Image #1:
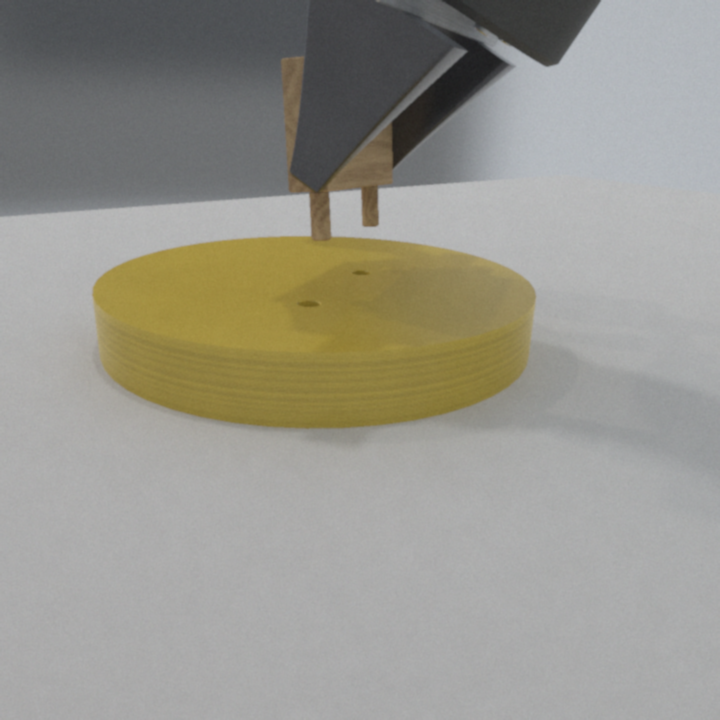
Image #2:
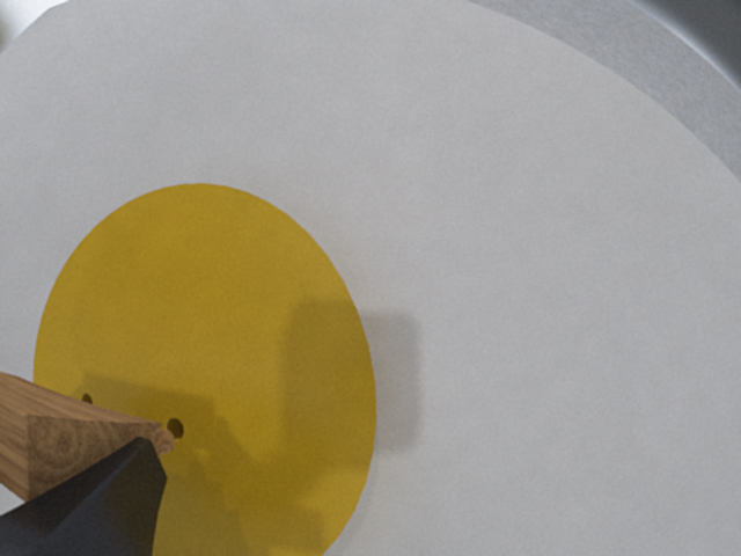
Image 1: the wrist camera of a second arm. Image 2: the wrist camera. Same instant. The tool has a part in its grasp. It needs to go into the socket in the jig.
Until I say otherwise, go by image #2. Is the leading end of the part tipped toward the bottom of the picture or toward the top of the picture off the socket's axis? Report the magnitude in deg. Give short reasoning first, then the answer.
Leading end at (107, 424)
30 mm back along its center line: (25, 417)
If it were straight, that would be at (21, 426)
The difference has a component of 9.6 px toward the top of the picture
At about 4.75 px/mm, that's 9.6 / 4.75 = 2.0 mm
Its rear end leans asin(2.0 / 30) = 4° that way, so its leading end points toward the bottom of the picture
So: 4° down

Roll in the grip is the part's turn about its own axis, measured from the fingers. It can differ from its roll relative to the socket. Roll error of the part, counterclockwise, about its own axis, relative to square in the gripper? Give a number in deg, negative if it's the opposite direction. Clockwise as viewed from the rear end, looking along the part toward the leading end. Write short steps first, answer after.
Across its leading end, its midline runs from (106, 434) to (107, 414)
Square in the fingers, that would run from (106, 434) to (107, 414)
So it's rolled about 0°
So: 0

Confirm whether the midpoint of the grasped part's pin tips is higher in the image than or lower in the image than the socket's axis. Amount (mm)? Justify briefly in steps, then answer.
Leading end at (107, 424), socket at (125, 415)
Gap along the axis ≈ 16.5 mm
Pushed straight in, it lands at (141, 421)
Its miss has a component of 7.0 px toward the bottom of the picture
Scale that way ≈ 3.07 px/mm
Offset = 7.0 / 3.07 = 2.3 mm
So: 2.3 mm lower

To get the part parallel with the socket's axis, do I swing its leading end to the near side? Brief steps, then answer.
Leading end at (107, 424)
30 mm back along its center line: (25, 417)
If it were straight, that would be at (21, 426)
The difference has a component of 4.6 px to the near side
At about 1.9 px/mm, that's 4.6 / 1.9 = 2.4 mm
Its rear end leans asin(2.4 / 30) = 5° that way, so its leading end points to the far side
So: yes

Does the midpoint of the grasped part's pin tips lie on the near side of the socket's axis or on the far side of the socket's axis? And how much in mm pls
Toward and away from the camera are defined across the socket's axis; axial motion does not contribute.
7.4 mm to the near side

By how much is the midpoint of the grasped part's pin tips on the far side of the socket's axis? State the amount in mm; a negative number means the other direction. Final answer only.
-7.4

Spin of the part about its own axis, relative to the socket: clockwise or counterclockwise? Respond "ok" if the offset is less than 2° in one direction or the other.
ok
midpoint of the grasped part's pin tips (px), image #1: (348, 232)
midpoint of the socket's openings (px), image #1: (337, 286)
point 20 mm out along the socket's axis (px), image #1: (338, 225)
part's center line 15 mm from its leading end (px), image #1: (346, 185)
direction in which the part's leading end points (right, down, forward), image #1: [0.03, 0.96, 0.28]
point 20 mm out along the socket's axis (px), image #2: (82, 417)
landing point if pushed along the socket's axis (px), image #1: (347, 281)

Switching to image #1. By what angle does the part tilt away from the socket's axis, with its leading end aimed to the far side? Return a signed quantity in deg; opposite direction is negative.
-5

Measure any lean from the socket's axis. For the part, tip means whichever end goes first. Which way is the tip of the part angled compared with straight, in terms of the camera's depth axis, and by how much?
Toward the camera, 5°
